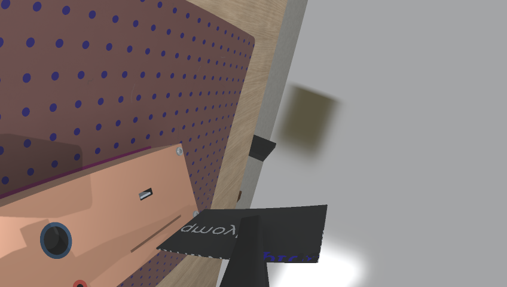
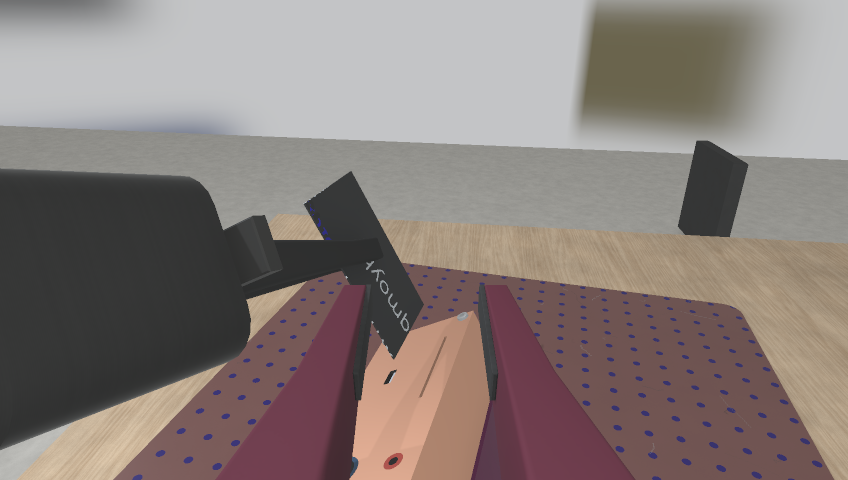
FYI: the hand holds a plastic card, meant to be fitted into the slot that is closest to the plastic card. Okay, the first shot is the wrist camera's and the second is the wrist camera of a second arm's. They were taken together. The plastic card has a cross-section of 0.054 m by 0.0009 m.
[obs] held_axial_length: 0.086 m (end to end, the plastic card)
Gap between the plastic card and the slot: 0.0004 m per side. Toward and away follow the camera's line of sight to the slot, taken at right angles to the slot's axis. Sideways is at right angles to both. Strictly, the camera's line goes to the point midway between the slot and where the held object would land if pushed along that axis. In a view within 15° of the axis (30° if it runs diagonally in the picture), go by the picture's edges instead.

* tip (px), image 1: (182,227)
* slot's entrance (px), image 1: (158,231)
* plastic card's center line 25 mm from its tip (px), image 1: (216,229)
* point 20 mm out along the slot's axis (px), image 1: (180,234)
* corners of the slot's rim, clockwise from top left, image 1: (131,250), (180,214), (180,216), (132,252)
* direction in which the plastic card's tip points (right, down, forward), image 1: [-0.92, 0.13, 0.37]
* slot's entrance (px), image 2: (434,364)
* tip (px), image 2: (409,329)
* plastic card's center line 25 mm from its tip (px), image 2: (387,290)
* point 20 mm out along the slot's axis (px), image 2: (416,333)
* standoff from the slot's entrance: 21.8 mm
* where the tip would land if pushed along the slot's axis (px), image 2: (428,363)
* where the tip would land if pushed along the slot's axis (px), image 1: (158,224)

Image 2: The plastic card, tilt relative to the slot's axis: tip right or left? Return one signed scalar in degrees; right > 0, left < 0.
0

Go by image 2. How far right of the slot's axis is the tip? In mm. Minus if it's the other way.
-2.3

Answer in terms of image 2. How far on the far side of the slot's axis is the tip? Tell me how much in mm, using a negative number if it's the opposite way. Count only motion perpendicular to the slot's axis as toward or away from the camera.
+4.4

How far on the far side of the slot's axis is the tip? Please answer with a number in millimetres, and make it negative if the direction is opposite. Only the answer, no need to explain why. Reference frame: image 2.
+4.4
